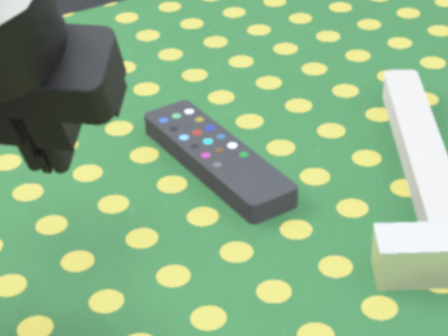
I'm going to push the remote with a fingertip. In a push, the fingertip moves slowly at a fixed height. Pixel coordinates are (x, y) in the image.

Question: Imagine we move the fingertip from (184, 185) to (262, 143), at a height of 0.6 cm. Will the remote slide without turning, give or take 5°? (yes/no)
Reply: no
